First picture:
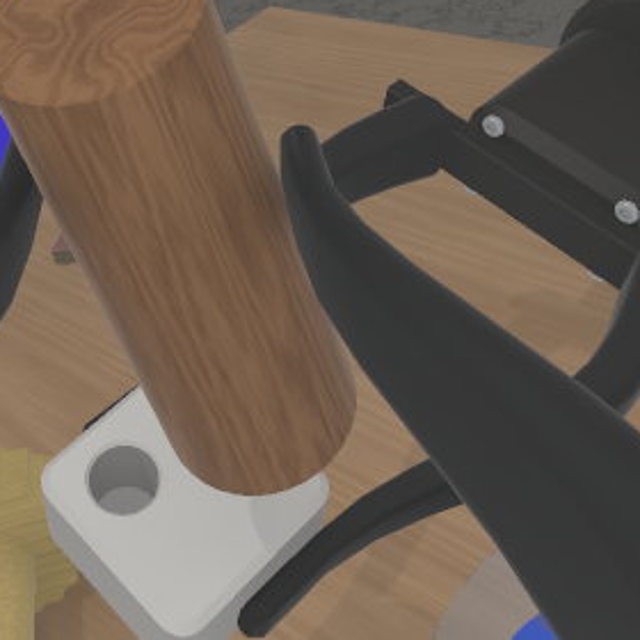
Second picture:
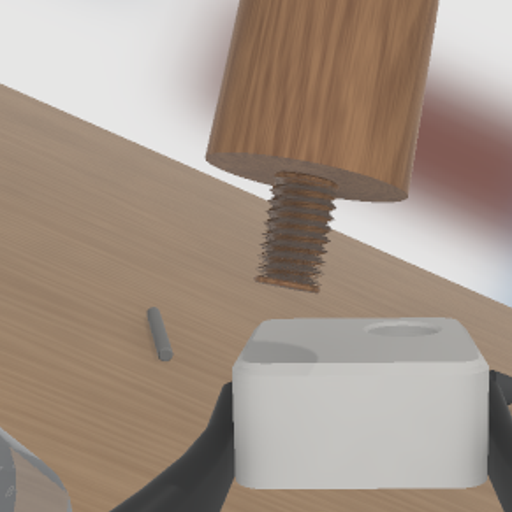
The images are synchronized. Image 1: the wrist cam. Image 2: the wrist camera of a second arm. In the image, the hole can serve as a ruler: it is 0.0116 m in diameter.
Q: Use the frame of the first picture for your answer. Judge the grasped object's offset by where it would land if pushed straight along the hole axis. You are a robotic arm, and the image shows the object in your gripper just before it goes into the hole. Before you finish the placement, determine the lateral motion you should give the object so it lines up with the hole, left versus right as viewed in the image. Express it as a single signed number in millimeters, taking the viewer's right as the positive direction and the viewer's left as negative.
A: -25.0 mm
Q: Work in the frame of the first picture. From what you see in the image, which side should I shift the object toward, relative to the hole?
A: The left
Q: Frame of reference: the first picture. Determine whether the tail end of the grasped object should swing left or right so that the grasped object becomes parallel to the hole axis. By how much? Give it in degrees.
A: 16 degrees right
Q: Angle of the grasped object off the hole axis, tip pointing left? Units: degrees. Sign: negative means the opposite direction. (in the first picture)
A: -16
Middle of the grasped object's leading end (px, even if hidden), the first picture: [280, 449]
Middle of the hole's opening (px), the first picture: [123, 477]
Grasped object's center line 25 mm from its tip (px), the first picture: [244, 367]
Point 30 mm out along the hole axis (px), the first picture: [117, 381]
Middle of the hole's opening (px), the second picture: [402, 328]
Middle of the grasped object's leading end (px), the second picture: [286, 287]
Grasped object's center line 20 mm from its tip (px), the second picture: [312, 149]
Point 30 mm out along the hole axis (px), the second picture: [402, 142]
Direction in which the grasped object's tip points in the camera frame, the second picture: [-0.18, 0.98, -0.04]
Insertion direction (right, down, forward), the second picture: [0.01, 0.99, 0.15]
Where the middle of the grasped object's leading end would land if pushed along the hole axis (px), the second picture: [287, 354]
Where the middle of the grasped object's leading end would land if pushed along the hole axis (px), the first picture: [277, 478]
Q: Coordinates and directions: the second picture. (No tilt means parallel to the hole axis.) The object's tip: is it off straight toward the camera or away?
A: Toward, by 11°.
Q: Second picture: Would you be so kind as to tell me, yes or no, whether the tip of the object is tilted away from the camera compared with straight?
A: No
